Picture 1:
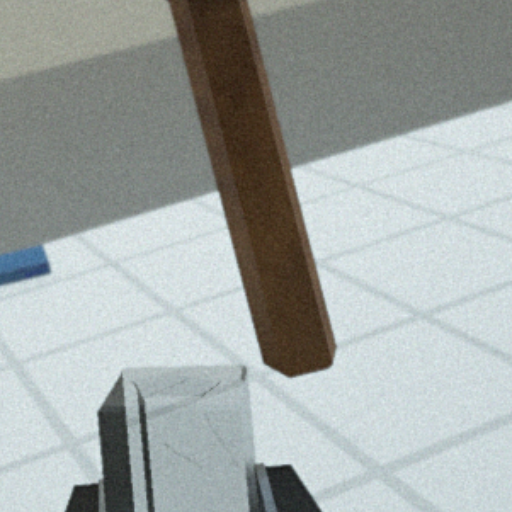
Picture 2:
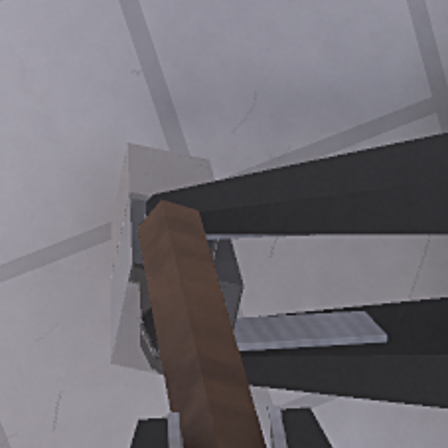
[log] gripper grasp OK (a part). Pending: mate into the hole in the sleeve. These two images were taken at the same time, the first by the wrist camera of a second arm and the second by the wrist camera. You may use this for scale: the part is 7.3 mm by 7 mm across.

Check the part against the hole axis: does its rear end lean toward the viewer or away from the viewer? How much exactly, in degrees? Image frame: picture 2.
away, 10°

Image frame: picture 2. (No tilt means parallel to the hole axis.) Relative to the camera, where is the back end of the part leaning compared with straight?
Away from the camera

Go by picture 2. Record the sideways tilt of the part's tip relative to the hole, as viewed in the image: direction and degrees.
Left, 3°

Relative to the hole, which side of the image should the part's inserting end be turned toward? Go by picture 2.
Right

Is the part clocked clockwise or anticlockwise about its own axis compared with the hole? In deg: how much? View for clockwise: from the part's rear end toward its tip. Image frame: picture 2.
anticlockwise, 10°

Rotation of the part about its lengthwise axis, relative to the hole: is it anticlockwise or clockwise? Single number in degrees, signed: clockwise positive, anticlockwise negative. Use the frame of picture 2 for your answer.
-10

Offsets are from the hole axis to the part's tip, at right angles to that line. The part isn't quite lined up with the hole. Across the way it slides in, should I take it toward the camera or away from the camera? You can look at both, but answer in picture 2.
away
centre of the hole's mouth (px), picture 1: [175, 384]
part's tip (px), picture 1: [303, 364]
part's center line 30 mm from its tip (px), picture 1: [225, 63]
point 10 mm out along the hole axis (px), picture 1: [166, 279]
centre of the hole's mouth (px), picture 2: [176, 326]
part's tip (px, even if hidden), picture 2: [169, 225]
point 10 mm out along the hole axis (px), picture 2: [181, 367]
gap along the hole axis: 0.7 mm
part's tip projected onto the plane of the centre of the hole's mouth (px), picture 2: [169, 223]
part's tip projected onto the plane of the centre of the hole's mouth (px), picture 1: [304, 371]
